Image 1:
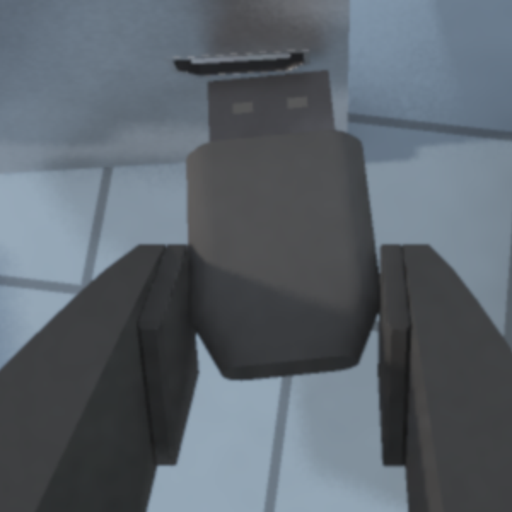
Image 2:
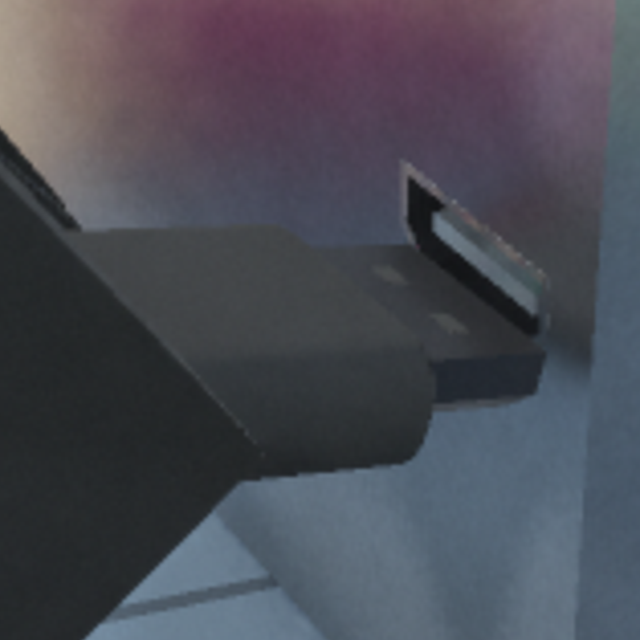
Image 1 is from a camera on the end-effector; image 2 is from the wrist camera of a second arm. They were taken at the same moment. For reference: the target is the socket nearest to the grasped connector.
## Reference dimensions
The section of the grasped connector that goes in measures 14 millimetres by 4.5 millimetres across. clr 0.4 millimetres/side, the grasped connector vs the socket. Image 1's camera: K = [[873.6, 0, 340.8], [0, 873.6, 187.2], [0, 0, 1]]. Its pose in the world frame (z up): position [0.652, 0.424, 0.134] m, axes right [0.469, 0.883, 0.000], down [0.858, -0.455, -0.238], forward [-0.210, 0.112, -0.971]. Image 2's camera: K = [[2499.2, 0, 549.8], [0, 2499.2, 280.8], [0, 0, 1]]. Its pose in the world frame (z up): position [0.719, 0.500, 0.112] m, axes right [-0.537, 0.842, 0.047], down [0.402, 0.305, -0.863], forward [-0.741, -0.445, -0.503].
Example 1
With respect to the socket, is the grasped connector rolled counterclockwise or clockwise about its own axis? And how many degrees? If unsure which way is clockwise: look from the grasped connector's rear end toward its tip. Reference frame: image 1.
0 degrees
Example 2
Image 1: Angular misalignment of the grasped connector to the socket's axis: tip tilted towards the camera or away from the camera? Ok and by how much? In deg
away, 14 degrees
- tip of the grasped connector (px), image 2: (470, 330)
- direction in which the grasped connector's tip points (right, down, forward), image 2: [0.78, -0.04, 0.63]
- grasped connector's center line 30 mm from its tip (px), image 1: (287, 329)
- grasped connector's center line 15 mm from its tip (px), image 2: (246, 346)
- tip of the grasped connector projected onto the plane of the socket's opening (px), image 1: (269, 70)
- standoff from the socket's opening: 2 mm
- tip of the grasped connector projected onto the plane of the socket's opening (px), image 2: (498, 322)
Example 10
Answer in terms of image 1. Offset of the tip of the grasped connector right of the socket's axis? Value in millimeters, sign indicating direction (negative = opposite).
3
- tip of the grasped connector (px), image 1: (269, 85)
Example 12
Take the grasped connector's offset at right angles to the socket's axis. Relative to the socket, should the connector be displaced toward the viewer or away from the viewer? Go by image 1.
Toward the viewer
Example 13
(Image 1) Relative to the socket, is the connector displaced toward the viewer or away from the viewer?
Away from the viewer
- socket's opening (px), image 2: (471, 266)
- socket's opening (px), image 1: (240, 64)
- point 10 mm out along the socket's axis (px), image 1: (243, 147)
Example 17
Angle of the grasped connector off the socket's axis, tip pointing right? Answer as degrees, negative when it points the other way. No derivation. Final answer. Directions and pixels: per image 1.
-1
